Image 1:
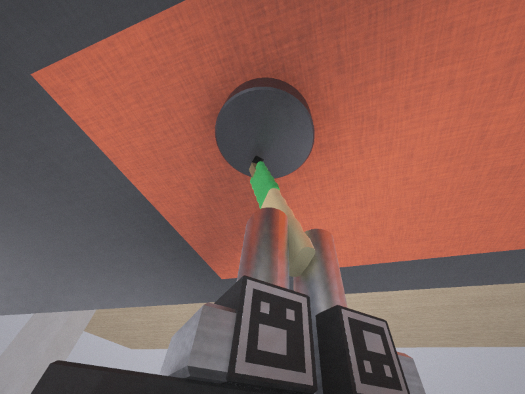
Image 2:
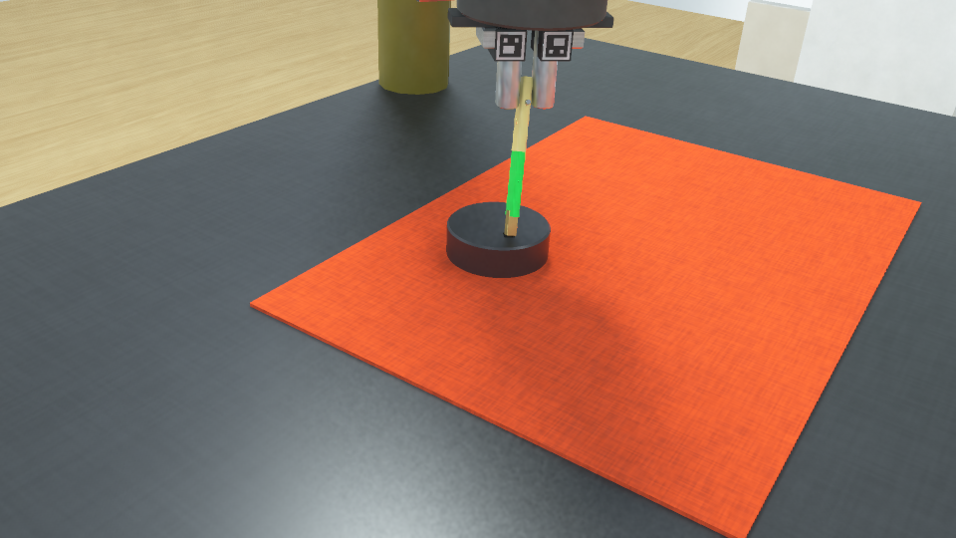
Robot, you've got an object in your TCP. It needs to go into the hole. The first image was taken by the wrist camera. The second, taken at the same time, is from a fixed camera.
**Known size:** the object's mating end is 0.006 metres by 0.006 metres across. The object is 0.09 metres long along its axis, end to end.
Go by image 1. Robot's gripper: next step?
Swing the object's back end 13° left and 18° to the far side, pivoting on its tip. Twist it 4° clockwise, as seen from its back end. Move the object 0.002 m right and 0.004 m to the near side. Then push it straight in.
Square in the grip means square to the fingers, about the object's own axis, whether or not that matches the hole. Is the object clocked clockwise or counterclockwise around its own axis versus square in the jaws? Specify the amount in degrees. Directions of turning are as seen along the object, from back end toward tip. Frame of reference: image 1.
Hard to tell from this view: somewhere between 4° clockwise and 28° counterclockwise. I'd look again from closer, or from another side.
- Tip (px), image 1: (254, 167)
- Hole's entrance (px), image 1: (257, 160)
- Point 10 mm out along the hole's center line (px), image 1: (256, 169)
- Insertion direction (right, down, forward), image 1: [0.06, -0.67, 0.74]
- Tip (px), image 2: (510, 235)
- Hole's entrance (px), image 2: (508, 235)
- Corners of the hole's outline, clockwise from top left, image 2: (502, 232), (513, 232), (515, 237), (504, 237)
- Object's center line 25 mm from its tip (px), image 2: (514, 192)
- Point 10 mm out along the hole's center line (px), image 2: (509, 219)
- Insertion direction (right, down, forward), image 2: [-0.04, 0.86, 0.50]
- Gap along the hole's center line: 0.002 m
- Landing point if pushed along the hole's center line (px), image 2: (509, 238)
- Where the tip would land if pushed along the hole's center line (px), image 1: (254, 165)
